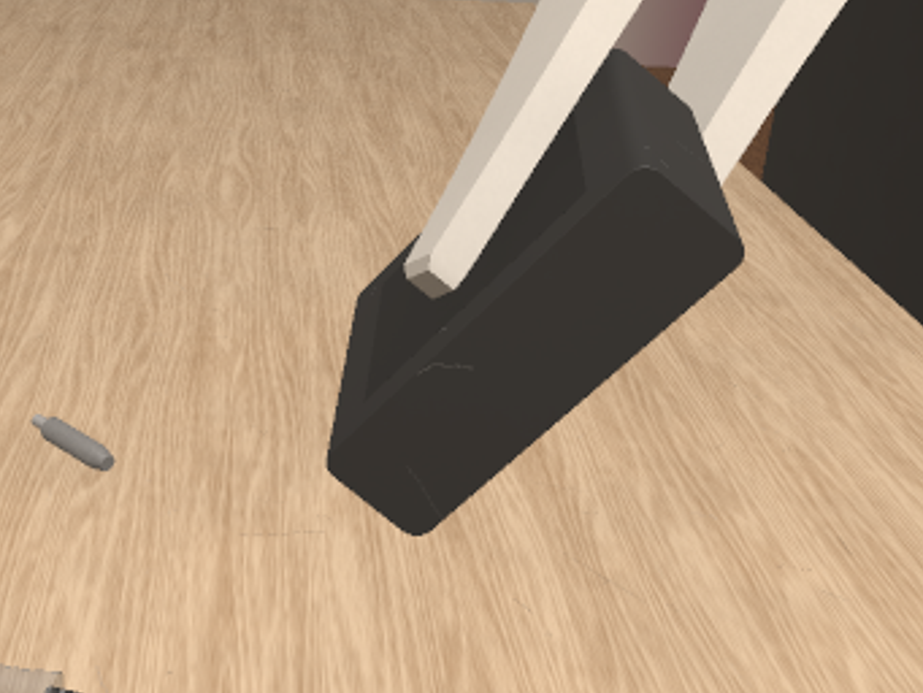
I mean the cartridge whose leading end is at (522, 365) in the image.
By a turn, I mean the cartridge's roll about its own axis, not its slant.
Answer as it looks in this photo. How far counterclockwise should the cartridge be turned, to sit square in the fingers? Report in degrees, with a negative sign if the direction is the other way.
0
